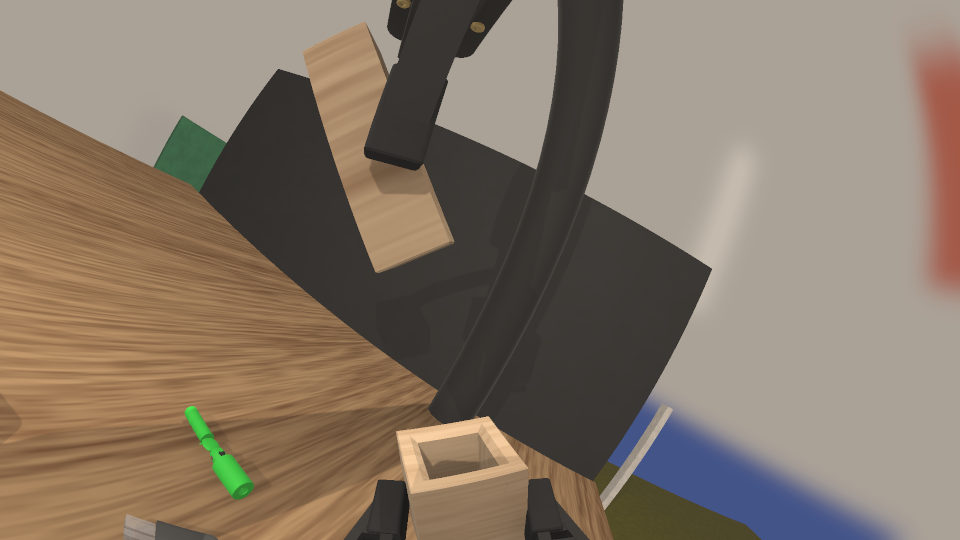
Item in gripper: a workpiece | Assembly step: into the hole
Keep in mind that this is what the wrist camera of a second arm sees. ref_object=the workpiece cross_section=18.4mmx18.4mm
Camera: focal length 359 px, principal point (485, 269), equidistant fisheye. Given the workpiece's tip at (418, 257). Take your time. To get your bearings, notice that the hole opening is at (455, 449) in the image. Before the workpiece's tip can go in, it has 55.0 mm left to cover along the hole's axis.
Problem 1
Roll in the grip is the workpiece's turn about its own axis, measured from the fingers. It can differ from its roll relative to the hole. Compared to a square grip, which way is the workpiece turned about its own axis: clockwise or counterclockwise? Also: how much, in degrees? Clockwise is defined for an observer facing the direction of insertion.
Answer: 16 degrees clockwise
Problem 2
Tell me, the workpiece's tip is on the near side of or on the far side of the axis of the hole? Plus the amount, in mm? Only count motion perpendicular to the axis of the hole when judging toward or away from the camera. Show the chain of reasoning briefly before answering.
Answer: Leading end at (418, 257), hole at (455, 449)
Gap along the axis ≈ 55.0 mm
Pushed straight in, it lands at (433, 447)
Its miss has a component of 3.4 px to the far side
Scale that way ≈ 1.9 px/mm
Offset = 3.4 / 1.9 = 1.8 mm
=> 1.8 mm to the far side
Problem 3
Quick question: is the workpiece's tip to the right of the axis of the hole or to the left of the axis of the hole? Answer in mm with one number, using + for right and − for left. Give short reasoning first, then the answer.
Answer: Leading end at (418, 257), hole at (455, 449)
Gap along the axis ≈ 55.0 mm
Pushed straight in, it lands at (433, 447)
Its miss has a component of 21.5 px left
Scale that way ≈ 3.46 px/mm
Offset = 21.5 / 3.46 = 6.2 mm
=> -6.2
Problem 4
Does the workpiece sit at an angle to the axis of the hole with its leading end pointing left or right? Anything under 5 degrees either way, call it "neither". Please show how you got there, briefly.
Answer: Leading end at (418, 257)
50 mm back along its center line: (355, 87)
If it were straight, that would be at (416, 68)
The difference has a component of 61.9 px left
At about 3.7 px/mm, that's 61.9 / 3.7 = 16.7 mm
Its rear end leans asin(16.7 / 50) = 20° that way, so its leading end points right
=> right
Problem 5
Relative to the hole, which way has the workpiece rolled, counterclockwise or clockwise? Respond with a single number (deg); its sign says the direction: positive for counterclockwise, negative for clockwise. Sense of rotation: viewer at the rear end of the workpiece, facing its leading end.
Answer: -17
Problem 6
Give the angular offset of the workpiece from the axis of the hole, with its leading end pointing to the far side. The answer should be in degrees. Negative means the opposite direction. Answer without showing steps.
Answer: -5
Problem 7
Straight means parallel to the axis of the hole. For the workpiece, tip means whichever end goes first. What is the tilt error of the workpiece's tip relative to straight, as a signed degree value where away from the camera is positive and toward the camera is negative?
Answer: -5°
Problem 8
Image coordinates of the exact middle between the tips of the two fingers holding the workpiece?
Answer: (387, 172)
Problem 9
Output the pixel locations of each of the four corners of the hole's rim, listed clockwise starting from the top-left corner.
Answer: (416, 437), (477, 427), (499, 460), (429, 475)
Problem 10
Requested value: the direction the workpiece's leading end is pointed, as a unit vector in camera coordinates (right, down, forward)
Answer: [0.37, 0.93, 0.08]
